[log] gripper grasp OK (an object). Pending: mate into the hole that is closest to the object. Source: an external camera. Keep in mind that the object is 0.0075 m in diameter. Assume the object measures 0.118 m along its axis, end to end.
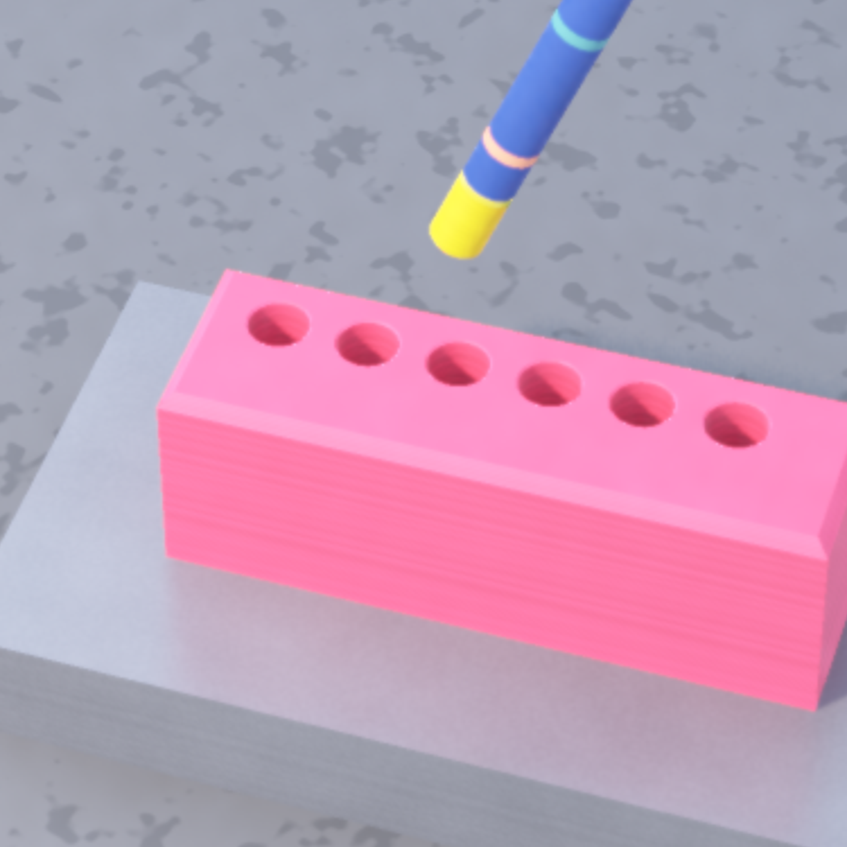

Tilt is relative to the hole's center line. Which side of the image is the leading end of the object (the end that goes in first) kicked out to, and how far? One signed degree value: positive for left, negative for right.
24°
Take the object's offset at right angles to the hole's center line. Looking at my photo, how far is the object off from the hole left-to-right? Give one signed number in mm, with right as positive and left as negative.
-1 mm
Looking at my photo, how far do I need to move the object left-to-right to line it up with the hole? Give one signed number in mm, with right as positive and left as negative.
+1 mm
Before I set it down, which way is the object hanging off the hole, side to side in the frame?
Left
